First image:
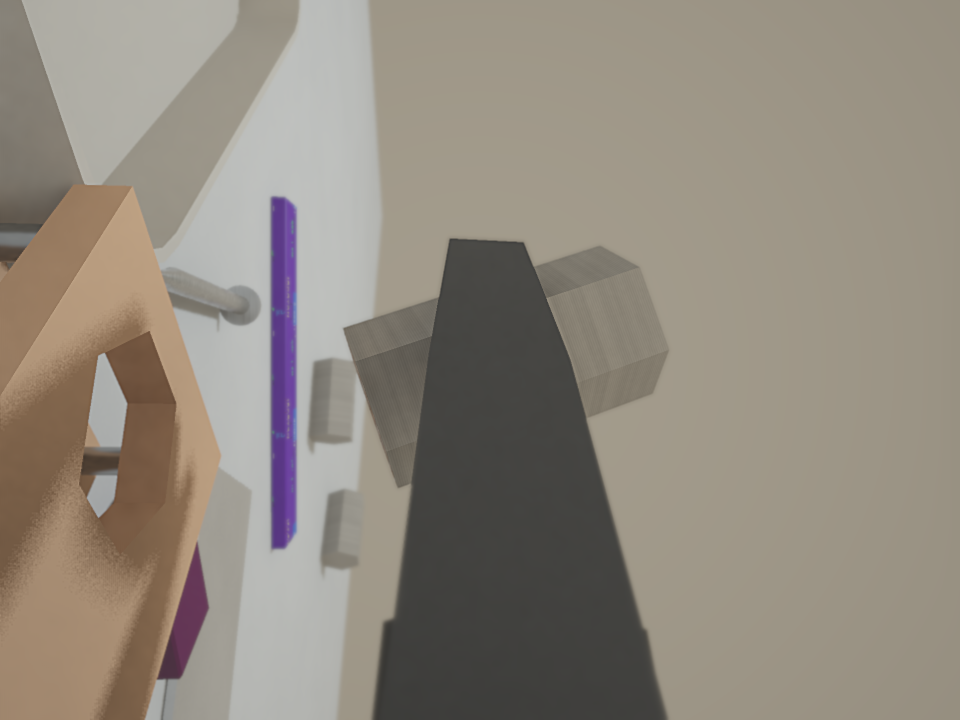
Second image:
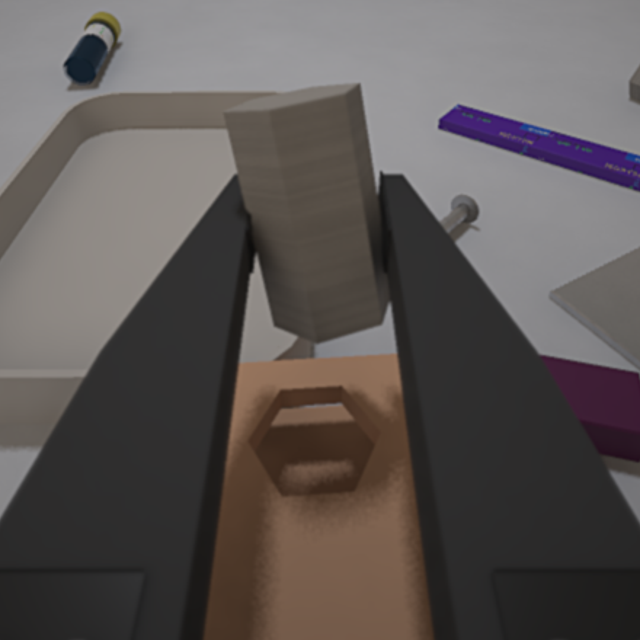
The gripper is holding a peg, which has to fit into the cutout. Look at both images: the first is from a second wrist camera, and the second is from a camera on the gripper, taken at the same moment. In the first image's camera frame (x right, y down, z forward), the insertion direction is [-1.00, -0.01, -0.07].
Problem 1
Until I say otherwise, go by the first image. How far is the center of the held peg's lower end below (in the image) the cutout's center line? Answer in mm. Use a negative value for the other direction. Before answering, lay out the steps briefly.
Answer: Tip at [369, 408], cutout at [135, 437]
Gap along the axis ≈ 29.9 mm
Pushed straight in, it lands at [167, 406]
Its miss has a component of 30.8 px up in the image
Scale that way ≈ 7.14 px/mm
Offset = 30.8 / 7.14 = 4.3 mm
So: -4.3
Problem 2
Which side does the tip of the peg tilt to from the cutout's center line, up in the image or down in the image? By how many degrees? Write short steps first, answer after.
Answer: Tip at [369, 408]
30 mm back along its center line: [550, 345]
If it were straight, that would be at [565, 409]
The difference has a component of 64.6 px up in the image
At about 6.36 px/mm, that's 64.6 / 6.36 = 10.2 mm
Its rear end leans asin(10.2 / 30) = 20° that way, so its tip points down in the image
So: 20° down
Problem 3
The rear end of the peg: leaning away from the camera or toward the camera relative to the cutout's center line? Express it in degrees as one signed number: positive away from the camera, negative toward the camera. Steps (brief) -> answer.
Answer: If it were straight, the peg would be seen about 85° from end-on
It's seen about 91° from end-on
Its rear end leans 91 - 85 = 6° away from the camera, so its tip points toward the camera
So: 6
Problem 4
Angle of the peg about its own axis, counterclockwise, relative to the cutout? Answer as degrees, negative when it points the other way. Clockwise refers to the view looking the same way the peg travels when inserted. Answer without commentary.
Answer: 12
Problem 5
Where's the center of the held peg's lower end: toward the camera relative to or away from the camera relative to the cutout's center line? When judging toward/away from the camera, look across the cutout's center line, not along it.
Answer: Away
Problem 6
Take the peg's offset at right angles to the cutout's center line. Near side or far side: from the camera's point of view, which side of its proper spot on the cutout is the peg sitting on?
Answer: Far side
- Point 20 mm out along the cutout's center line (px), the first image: [288, 438]
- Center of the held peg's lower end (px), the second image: [334, 309]
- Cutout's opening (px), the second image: [314, 436]
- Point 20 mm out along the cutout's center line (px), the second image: [313, 381]
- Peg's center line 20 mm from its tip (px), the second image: [316, 219]
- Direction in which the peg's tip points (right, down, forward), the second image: [0.18, 0.93, 0.32]
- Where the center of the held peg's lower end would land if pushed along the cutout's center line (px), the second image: [333, 396]
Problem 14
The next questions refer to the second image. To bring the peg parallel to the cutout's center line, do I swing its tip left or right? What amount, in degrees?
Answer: 10° left
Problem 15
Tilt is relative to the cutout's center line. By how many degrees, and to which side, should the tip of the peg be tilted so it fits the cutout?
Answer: 10° to the left
